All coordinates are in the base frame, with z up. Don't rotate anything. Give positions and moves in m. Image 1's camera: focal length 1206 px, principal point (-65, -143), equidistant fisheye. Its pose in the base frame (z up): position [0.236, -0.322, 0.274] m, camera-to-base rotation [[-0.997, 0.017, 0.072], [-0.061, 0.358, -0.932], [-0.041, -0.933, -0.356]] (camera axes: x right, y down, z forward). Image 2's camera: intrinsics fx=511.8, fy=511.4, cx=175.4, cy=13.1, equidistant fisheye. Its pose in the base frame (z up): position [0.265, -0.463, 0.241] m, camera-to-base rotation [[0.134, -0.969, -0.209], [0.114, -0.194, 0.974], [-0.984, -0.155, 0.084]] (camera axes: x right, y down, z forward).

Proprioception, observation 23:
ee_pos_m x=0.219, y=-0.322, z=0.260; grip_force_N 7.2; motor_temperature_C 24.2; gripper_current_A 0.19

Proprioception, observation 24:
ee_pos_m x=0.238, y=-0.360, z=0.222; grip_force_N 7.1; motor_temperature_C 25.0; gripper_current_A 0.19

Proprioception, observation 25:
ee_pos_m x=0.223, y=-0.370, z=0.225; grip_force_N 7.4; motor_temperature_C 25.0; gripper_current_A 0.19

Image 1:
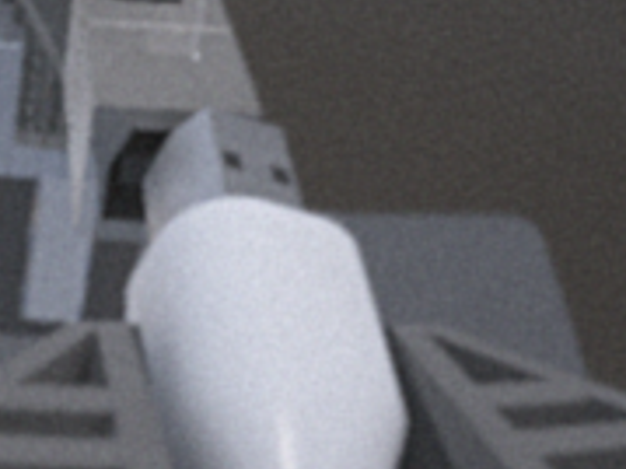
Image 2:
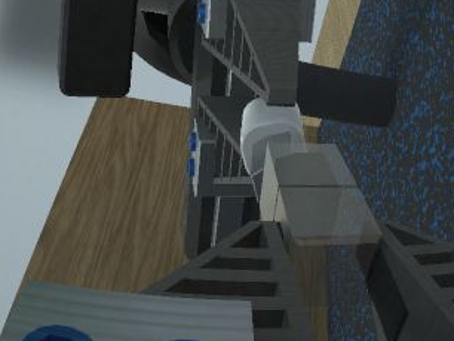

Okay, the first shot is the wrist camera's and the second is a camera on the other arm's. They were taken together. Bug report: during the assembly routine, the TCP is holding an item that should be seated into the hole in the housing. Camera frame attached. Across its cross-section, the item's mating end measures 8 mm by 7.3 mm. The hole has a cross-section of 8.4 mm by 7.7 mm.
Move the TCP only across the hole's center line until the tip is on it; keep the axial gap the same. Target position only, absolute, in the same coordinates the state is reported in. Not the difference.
x=0.226, y=-0.370, z=0.222
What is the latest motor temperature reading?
25.0 C
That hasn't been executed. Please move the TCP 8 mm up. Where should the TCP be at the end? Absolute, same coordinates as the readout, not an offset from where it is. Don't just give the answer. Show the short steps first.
Now at x=0.223, y=-0.370, z=0.225
Move by x=0.000, y=0.000, z=0.008
x: 0.223 + 0.000 = 0.223
y: -0.370 + 0.000 = -0.370
z: 0.225 + 0.008 = 0.233
Final answer: x=0.223, y=-0.370, z=0.233
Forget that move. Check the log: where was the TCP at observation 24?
x=0.238, y=-0.360, z=0.222
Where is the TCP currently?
x=0.223, y=-0.370, z=0.225
